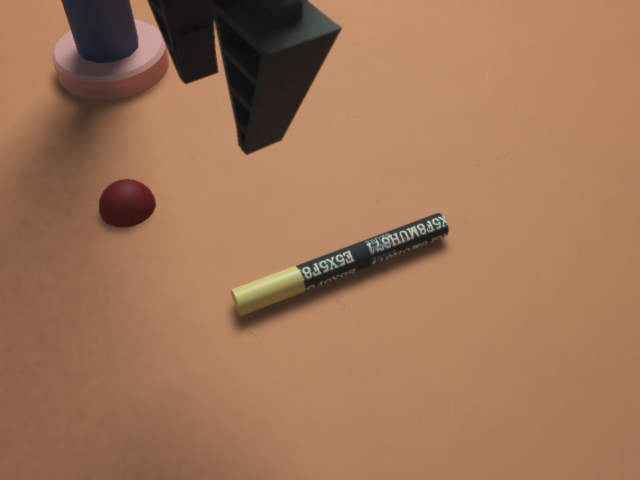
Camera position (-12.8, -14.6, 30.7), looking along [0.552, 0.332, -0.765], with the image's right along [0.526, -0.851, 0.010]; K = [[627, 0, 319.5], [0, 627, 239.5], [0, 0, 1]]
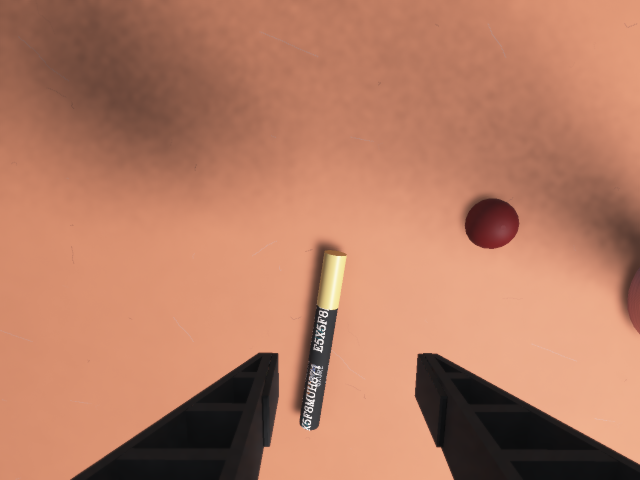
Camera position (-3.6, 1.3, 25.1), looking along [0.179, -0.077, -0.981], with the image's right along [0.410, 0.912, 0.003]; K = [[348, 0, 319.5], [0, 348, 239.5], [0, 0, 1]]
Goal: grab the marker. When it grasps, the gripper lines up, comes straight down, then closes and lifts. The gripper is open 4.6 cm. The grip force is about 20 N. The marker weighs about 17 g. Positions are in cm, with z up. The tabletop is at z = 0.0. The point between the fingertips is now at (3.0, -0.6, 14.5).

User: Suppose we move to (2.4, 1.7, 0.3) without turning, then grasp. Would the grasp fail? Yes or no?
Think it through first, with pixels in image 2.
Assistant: Open fingertips: (326, 244) and (389, 244)
Their height above the table: 0.3 cm
Way in: a finger hits the marker at (326, 257).
Answer: Yes

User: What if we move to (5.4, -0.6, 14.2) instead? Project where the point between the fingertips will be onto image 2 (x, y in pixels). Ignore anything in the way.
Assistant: (373, 425)

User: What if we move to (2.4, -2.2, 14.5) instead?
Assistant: (297, 379)
